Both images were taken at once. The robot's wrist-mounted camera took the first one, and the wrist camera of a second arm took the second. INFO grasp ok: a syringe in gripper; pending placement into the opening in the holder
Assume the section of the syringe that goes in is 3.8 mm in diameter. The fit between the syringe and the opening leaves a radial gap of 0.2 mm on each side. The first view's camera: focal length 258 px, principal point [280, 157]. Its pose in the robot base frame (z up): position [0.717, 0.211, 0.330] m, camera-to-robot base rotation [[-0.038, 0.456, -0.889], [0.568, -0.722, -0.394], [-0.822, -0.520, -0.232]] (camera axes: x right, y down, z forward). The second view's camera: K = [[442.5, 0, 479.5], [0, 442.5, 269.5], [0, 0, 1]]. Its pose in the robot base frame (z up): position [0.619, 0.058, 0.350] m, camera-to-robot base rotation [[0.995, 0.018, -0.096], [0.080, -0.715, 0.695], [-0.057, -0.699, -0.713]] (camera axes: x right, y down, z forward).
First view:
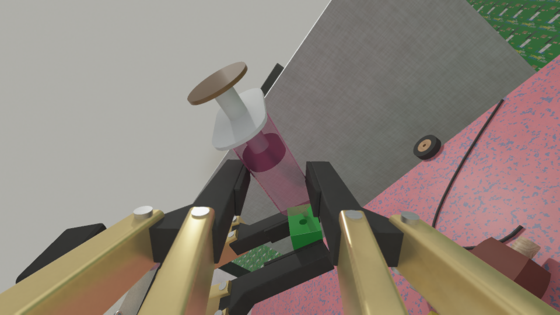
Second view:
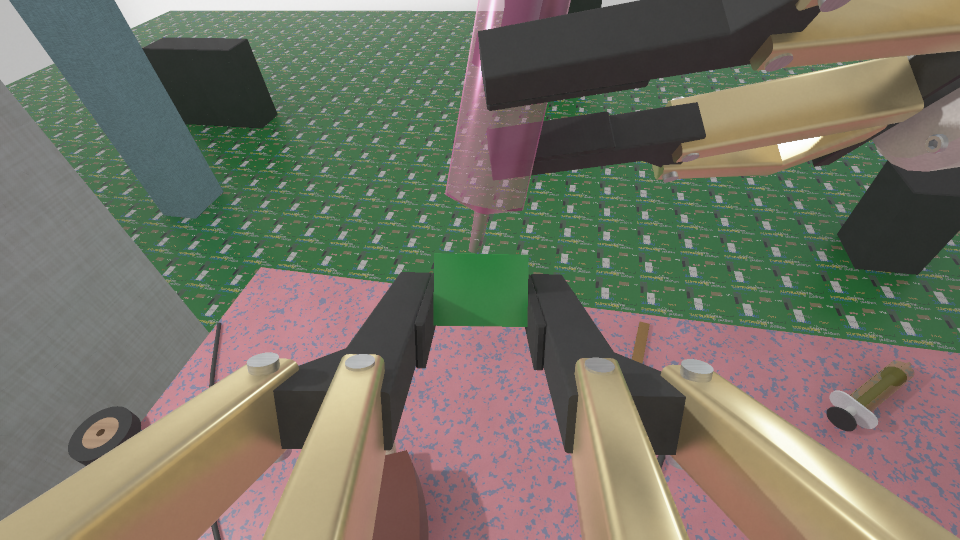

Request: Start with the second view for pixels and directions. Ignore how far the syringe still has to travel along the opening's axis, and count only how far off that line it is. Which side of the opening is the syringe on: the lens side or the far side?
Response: the far side
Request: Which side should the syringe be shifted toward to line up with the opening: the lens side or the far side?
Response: the lens side
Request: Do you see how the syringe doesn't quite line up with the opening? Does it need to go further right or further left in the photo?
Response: It needs to go further right.
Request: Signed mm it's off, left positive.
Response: 5 mm
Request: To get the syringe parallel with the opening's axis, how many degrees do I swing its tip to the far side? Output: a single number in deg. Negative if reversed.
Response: -16
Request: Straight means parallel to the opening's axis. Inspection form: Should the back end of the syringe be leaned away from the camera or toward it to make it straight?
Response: The back end should be leaned 16° away from the camera.
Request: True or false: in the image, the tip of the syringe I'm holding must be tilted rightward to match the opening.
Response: True
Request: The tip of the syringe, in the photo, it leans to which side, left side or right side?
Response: left
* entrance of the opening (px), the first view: [303, 221]
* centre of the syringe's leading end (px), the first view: [305, 214]
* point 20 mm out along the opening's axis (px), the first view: [296, 190]
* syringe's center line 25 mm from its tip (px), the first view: [286, 184]
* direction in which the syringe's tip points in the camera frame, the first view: [0.44, 0.70, 0.57]
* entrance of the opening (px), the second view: [492, 254]
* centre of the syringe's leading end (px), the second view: [474, 251]
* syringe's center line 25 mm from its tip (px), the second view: [493, 155]
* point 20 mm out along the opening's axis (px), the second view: [493, 176]
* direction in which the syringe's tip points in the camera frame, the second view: [-0.19, 0.93, 0.30]
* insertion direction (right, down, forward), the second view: [-0.01, 1.00, 0.03]
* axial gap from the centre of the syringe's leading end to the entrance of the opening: 0.1 cm
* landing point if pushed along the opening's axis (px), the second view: [474, 253]
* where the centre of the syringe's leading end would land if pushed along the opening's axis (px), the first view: [306, 215]
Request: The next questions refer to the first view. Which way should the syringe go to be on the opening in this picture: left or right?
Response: left
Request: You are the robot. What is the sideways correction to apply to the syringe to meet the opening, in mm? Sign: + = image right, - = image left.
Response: -2 mm
